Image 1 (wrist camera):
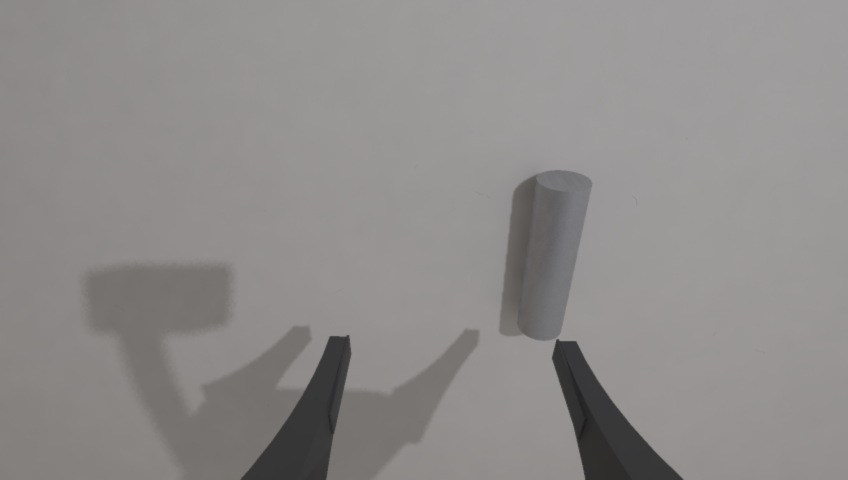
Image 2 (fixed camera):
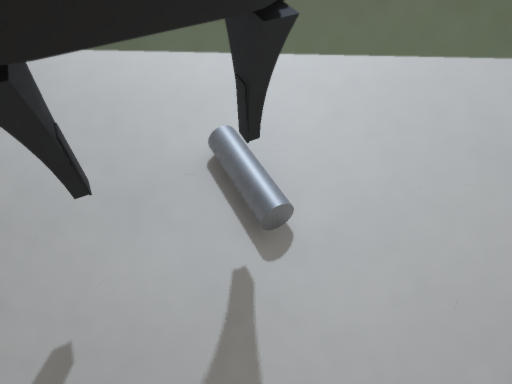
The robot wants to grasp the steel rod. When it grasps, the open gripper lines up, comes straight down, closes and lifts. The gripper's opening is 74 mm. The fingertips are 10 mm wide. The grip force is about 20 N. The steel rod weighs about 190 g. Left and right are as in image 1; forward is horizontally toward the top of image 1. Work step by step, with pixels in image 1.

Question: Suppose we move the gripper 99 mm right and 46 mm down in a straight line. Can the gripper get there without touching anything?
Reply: Path of the gripper's tip: (452, 346) to (666, 273)
Height above the table: 50 mm to 5 mm
After 81 mm, a finger hits the steel rod at (533, 279).
Answer: No
